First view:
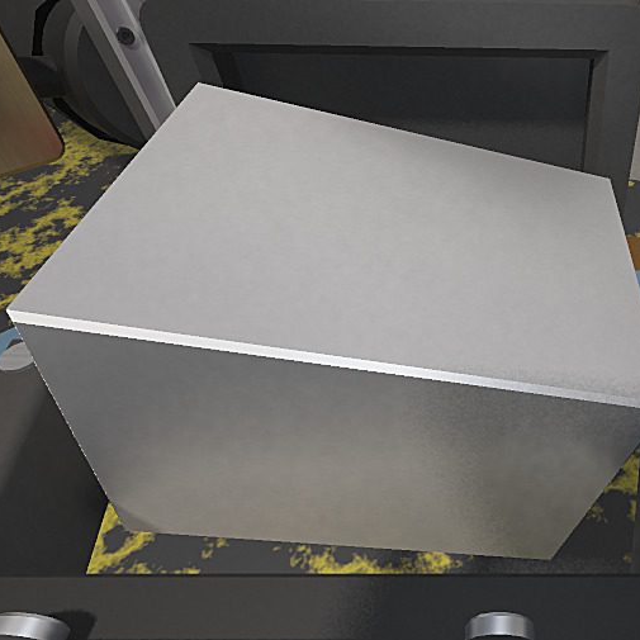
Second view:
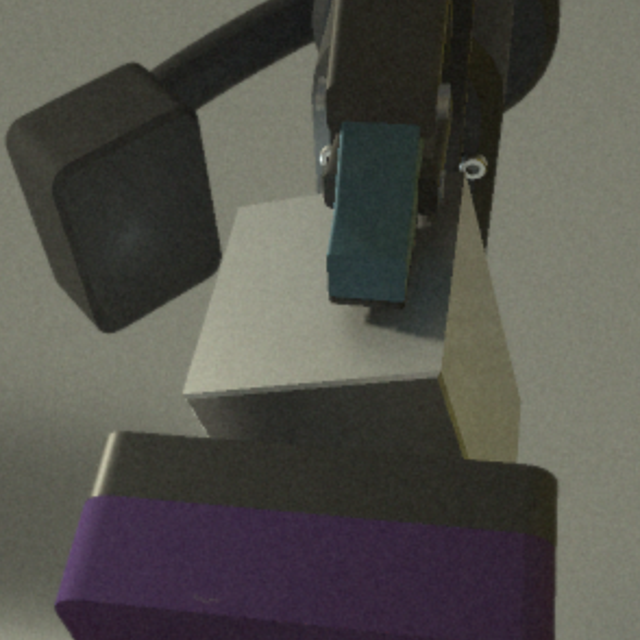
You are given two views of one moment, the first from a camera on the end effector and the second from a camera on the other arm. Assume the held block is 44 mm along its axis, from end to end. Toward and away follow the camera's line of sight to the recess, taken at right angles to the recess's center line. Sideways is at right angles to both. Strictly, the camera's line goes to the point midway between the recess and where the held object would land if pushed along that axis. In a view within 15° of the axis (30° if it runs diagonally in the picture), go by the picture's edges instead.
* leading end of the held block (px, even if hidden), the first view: [404, 242]
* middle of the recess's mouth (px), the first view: [417, 183]
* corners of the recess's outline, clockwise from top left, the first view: [205, 56], [595, 63], [574, 277], [286, 271]
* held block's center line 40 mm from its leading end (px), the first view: [369, 449]
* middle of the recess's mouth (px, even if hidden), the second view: [335, 583]
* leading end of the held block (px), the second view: [359, 500]
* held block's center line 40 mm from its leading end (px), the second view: [388, 323]
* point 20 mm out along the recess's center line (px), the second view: [351, 475]
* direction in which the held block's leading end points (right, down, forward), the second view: [-0.17, 0.81, -0.56]
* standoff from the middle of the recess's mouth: 15.4 mm
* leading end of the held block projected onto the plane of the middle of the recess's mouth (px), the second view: [347, 584]
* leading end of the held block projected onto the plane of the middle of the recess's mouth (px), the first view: [418, 192]
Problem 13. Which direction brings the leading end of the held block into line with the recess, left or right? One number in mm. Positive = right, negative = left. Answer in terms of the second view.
-1.9
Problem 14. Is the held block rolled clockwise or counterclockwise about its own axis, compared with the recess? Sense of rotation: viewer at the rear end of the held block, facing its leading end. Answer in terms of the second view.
clockwise
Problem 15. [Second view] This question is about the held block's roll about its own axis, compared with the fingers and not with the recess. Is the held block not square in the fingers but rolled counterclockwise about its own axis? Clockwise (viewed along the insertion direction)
no
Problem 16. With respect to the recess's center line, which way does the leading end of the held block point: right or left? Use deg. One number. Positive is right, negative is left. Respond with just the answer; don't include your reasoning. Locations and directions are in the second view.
-1
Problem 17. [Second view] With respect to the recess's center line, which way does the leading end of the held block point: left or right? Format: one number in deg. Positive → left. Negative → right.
1
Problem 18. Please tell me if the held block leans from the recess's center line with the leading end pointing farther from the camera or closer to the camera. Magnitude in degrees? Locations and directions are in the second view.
closer, 3 degrees
